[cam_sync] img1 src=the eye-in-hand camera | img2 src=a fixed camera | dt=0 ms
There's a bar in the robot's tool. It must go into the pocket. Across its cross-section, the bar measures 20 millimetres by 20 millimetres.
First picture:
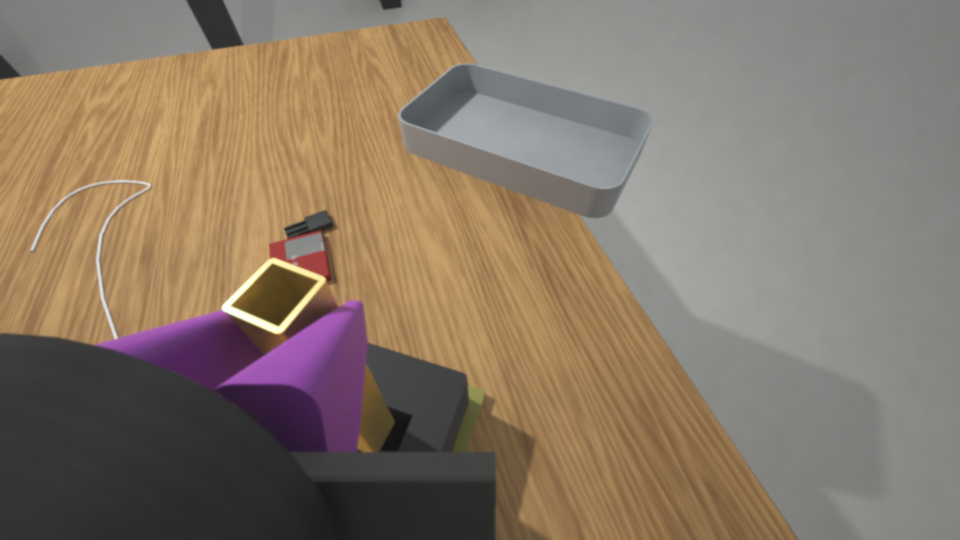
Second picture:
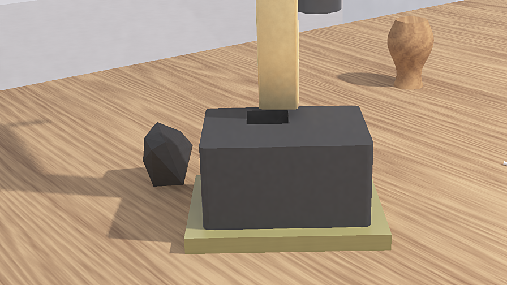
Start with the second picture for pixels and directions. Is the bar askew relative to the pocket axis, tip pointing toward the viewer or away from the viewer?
away
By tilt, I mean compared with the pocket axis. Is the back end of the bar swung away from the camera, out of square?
No
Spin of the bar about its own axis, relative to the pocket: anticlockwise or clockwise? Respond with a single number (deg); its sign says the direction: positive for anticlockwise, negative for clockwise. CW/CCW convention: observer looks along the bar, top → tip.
-5
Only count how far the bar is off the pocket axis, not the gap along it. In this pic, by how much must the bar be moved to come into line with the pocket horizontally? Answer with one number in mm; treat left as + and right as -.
+6.1 mm
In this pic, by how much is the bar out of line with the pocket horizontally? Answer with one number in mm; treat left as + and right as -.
-6.1 mm
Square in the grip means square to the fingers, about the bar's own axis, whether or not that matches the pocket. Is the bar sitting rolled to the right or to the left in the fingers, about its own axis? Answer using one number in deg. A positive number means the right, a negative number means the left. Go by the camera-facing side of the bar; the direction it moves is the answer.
-23
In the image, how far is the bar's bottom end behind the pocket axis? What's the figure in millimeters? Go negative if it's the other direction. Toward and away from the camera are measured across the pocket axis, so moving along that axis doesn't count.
5.5
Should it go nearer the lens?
Yes
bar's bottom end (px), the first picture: (369, 431)
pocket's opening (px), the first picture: (386, 428)
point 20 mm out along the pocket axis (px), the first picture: (379, 417)
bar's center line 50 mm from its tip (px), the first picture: (345, 395)
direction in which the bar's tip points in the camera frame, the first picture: [-0.02, 0.62, 0.79]
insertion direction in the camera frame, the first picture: [0.01, 0.58, 0.81]
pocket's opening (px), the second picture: (267, 117)
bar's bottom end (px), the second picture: (279, 102)
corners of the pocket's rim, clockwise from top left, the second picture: (246, 110), (287, 109), (289, 123), (246, 124)
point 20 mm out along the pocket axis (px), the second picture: (266, 79)
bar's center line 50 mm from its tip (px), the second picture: (277, 7)
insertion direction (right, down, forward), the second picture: [0.02, 0.93, 0.36]
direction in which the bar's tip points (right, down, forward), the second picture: [0.03, 0.92, 0.40]
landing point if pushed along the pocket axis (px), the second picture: (279, 113)
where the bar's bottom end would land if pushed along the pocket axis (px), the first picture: (372, 434)
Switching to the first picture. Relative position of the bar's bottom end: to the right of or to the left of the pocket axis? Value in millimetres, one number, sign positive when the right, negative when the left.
-7.6
